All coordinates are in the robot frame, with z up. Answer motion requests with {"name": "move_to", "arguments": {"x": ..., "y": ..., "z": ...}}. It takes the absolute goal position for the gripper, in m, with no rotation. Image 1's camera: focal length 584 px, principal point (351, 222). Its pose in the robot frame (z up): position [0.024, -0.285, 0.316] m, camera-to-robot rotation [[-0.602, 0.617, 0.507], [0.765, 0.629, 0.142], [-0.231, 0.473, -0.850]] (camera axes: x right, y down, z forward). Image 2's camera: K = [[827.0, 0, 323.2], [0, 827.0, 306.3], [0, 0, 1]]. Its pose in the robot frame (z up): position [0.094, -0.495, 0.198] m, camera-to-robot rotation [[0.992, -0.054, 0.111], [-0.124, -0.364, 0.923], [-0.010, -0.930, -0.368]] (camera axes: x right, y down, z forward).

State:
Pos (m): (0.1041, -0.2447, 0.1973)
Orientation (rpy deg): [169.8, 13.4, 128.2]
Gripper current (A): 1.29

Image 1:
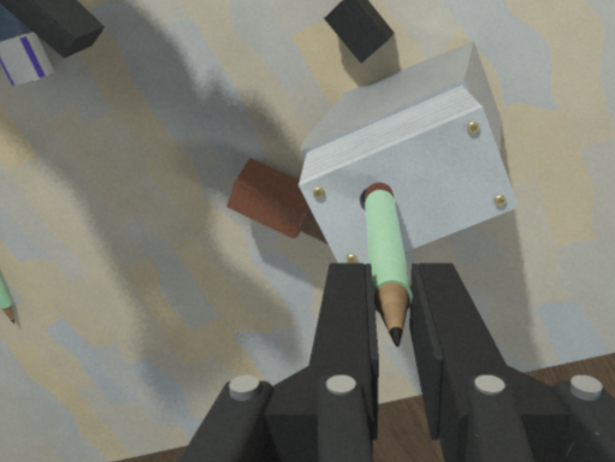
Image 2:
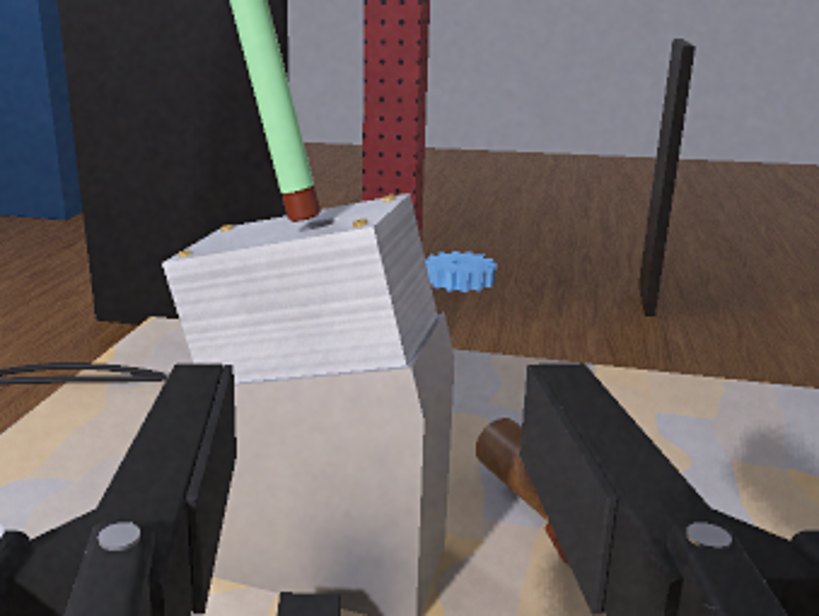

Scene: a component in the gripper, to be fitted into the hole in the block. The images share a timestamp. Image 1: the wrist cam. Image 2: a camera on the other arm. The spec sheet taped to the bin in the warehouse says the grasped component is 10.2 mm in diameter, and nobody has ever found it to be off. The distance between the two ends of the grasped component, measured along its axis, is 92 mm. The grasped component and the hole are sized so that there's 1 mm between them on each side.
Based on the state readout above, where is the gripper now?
(0.1041, -0.2447, 0.1973)
